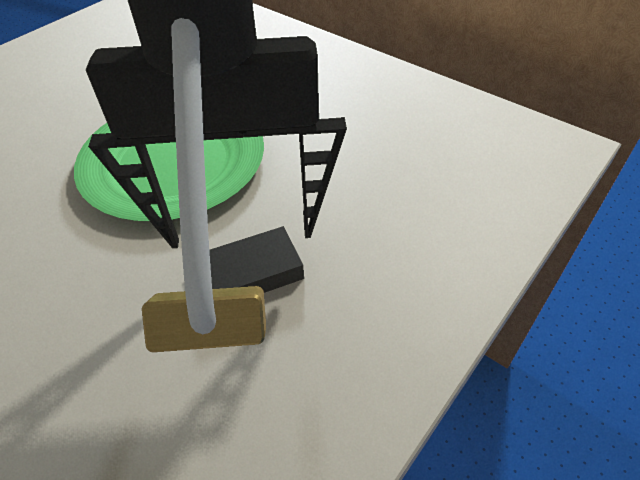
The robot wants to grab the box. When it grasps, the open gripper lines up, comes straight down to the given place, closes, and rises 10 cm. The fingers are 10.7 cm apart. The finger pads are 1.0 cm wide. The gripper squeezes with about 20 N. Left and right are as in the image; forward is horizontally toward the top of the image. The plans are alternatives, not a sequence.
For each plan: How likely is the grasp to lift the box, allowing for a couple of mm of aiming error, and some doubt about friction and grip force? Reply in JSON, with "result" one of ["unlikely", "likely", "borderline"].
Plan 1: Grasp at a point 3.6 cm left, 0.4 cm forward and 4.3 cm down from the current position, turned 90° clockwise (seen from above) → {"result": "likely"}
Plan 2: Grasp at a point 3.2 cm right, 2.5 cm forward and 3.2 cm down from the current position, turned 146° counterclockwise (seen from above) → {"result": "unlikely"}
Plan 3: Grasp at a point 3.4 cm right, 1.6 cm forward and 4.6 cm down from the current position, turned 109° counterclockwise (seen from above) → {"result": "likely"}
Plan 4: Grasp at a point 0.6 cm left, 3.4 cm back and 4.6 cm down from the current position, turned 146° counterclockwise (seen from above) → {"result": "unlikely"}
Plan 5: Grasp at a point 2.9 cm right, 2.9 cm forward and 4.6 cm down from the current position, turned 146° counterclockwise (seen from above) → {"result": "unlikely"}
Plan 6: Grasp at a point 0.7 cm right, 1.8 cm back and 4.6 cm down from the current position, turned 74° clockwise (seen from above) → {"result": "likely"}
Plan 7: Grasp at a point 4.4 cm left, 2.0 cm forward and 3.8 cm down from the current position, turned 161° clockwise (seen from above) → {"result": "unlikely"}
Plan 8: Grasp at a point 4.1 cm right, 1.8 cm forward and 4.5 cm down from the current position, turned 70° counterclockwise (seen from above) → {"result": "unlikely"}
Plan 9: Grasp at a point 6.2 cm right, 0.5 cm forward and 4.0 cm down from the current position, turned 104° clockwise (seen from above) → {"result": "unlikely"}
